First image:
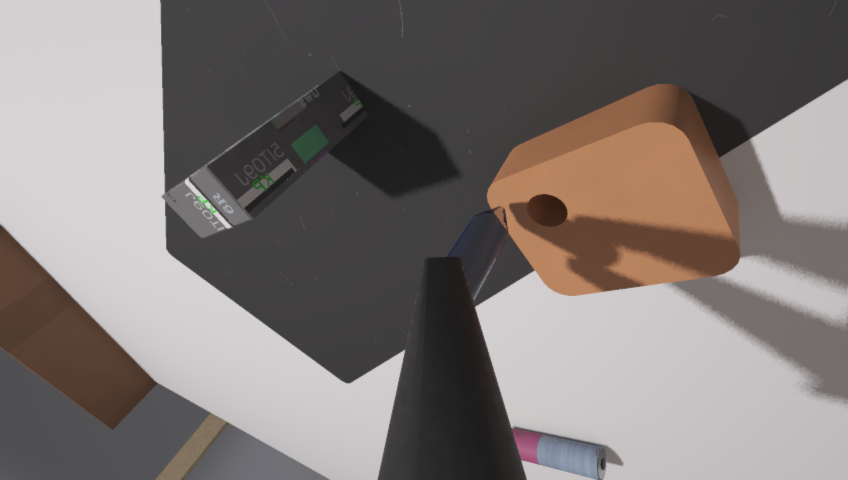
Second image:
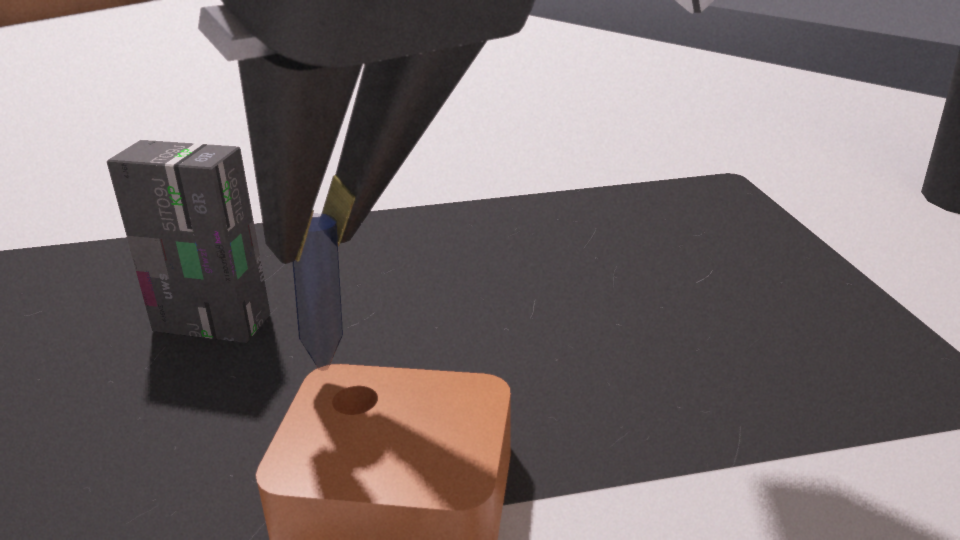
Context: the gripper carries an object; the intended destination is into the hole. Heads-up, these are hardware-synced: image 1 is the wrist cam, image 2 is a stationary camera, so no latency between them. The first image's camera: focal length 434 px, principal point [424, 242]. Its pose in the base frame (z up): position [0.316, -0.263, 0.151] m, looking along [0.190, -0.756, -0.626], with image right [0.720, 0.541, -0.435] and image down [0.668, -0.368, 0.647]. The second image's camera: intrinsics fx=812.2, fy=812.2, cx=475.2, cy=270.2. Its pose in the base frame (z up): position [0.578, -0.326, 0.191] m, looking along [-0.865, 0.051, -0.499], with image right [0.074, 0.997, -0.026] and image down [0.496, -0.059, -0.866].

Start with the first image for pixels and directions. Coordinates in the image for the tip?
[500, 210]

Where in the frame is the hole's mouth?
[546, 210]

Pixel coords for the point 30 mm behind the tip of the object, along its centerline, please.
[470, 260]

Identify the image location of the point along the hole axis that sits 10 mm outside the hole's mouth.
[539, 228]

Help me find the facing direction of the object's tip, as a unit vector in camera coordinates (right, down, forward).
[0.44, -0.59, 0.68]

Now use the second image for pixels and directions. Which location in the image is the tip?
[323, 367]

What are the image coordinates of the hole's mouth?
[355, 399]

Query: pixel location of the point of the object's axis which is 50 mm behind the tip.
[313, 229]

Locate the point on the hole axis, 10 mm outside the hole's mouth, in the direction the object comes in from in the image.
[352, 375]

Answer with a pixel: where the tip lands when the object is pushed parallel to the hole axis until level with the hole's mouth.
[325, 380]

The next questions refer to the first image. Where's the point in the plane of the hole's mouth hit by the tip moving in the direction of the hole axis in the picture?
[505, 201]

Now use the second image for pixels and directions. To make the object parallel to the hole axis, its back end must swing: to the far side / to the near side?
Near side

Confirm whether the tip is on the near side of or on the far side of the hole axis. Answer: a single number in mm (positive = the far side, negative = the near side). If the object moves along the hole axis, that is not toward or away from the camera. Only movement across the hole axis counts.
13.0

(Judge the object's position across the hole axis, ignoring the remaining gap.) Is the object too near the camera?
No

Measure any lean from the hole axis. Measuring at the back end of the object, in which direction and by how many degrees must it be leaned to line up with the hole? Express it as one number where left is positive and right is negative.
+3.5°

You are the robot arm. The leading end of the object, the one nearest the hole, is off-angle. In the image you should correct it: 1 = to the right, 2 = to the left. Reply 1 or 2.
1
